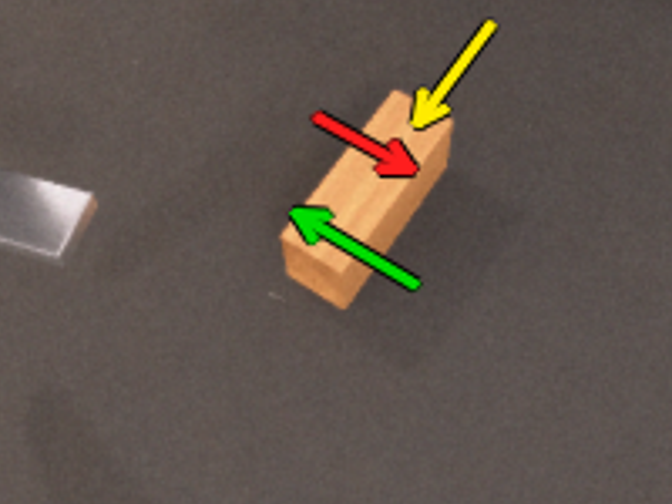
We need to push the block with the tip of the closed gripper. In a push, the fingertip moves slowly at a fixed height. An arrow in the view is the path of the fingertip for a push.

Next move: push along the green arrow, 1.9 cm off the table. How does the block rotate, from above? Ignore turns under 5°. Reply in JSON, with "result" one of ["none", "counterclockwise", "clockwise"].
{"result": "clockwise"}
